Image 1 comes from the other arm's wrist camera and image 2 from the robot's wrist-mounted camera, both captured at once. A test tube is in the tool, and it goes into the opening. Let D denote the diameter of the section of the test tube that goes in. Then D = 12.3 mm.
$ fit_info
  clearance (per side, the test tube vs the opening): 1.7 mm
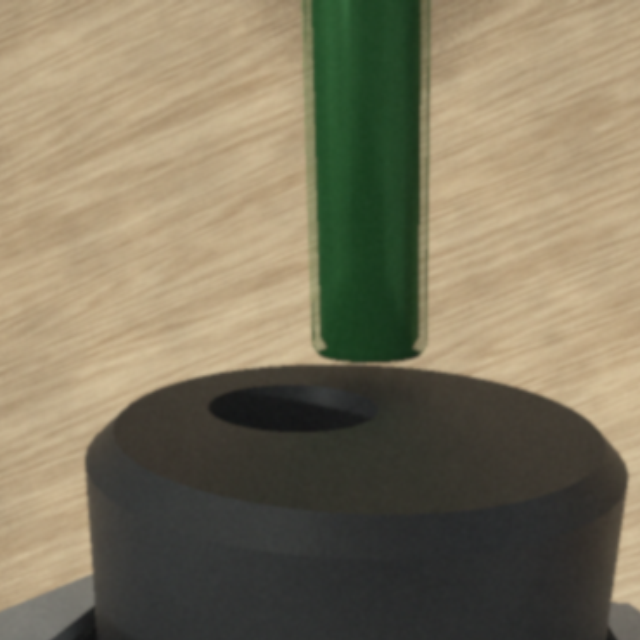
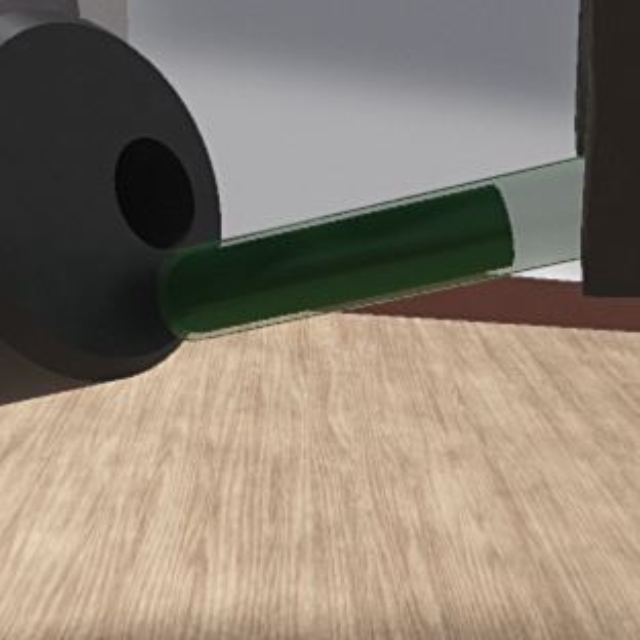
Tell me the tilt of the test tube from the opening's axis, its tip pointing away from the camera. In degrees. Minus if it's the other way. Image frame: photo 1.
-2
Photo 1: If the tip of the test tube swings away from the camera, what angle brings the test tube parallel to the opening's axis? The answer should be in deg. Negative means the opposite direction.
2
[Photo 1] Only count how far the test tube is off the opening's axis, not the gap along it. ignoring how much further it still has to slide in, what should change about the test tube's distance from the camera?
make it closer
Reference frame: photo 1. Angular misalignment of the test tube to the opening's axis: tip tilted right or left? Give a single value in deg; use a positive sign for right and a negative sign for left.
3
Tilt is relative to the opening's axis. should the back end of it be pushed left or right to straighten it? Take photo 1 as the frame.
right
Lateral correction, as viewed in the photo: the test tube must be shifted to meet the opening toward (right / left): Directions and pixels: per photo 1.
Left
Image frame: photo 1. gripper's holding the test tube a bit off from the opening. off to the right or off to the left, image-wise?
to the right
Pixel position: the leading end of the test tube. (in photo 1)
[369, 352]
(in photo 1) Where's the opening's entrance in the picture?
[294, 406]
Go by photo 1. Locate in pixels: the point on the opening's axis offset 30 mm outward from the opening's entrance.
[298, 56]
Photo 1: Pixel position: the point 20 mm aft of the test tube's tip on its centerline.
[368, 155]
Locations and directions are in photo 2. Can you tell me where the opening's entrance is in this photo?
[157, 193]
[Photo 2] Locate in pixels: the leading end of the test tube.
[183, 296]
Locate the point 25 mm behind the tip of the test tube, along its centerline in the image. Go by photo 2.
[361, 256]
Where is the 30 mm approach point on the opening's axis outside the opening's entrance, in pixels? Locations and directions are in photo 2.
[357, 139]
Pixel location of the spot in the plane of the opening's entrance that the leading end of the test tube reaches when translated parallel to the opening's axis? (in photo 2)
[167, 300]
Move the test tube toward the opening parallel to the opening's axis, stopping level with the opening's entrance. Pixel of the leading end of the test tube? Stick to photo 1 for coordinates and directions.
[369, 375]
